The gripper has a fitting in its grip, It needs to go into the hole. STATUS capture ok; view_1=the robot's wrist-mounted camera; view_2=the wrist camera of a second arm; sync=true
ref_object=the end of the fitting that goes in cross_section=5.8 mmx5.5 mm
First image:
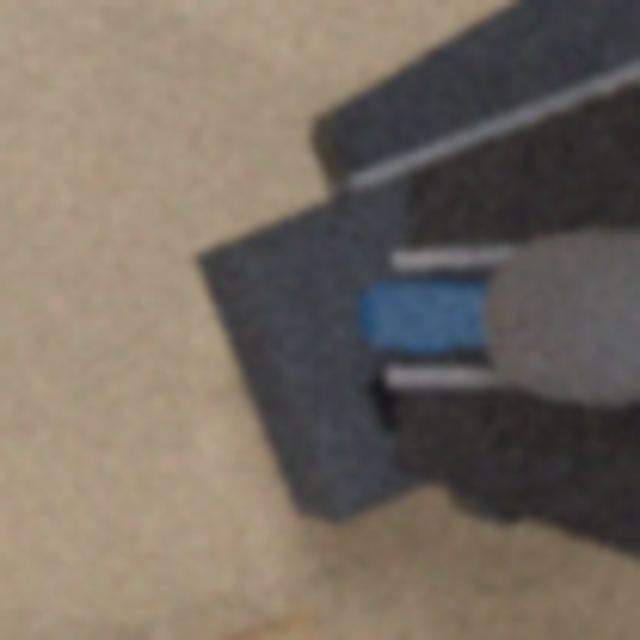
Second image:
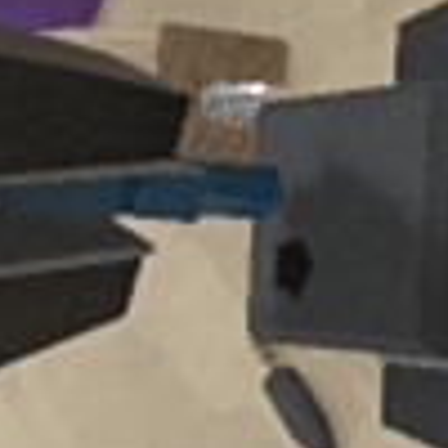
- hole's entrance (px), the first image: (405, 397)
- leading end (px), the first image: (387, 315)
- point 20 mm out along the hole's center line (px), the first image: (490, 400)
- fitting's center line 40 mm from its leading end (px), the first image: (573, 315)
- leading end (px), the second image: (268, 190)
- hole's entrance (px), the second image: (291, 266)
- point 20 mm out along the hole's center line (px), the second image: (121, 256)
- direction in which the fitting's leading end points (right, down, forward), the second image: [0.80, 0.04, 0.60]
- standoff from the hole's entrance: 3.4 mm
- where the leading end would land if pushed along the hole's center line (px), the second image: (295, 193)
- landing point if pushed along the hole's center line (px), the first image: (374, 316)
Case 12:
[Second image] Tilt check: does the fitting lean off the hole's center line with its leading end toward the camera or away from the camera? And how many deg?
toward, 2°
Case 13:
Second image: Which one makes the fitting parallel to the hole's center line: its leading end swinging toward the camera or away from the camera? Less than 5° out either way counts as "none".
none
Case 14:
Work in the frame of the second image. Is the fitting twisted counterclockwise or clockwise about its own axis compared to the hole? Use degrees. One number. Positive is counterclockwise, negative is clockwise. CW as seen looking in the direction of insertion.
-21
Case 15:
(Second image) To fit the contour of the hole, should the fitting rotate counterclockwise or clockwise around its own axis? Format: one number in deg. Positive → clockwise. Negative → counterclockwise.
-21
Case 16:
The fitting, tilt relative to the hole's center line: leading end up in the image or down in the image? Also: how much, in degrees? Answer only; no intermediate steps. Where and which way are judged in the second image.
up, 1°
